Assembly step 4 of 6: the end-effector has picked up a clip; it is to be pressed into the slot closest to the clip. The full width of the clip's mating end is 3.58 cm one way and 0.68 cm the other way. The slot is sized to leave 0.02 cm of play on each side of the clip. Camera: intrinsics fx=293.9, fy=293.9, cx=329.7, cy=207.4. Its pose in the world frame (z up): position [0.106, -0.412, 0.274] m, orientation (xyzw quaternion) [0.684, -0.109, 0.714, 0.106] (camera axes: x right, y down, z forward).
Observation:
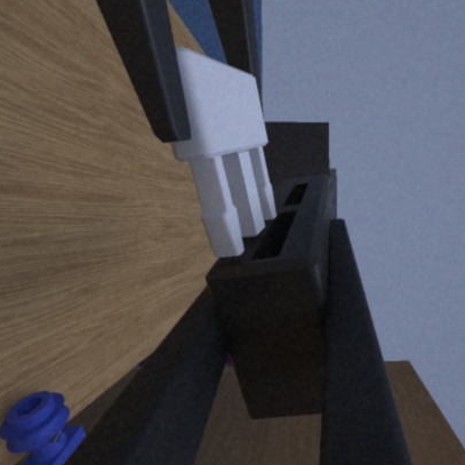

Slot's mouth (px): (278, 230)
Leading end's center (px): (250, 233)
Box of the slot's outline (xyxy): [249, 210, 297, 260]
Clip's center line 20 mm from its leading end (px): (235, 167)
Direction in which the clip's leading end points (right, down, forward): [0.15, 0.95, 0.26]
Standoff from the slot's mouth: 0.9 mm
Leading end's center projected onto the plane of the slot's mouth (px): (251, 235)
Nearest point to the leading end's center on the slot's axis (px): (277, 227)
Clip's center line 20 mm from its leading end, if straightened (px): (234, 168)
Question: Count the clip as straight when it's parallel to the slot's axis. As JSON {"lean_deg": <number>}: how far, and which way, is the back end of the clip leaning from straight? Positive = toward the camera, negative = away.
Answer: {"lean_deg": -2}
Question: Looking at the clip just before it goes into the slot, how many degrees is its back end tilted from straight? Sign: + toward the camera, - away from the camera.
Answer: -2°
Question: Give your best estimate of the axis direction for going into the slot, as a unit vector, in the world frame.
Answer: [0.00, -0.99, 0.15]
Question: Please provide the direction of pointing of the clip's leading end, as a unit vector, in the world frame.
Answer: [-0.04, -0.99, 0.15]
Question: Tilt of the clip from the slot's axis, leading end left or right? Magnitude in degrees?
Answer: 1 deg left
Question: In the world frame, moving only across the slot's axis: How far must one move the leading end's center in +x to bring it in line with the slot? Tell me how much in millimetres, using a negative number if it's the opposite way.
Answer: +1.0
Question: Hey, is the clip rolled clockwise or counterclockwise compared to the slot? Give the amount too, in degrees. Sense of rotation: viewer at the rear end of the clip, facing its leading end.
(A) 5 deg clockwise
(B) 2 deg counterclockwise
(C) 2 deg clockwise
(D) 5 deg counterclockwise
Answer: A
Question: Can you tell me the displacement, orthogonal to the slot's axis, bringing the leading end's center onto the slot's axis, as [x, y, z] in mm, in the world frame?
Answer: [1.0, 1.2, 8.0]
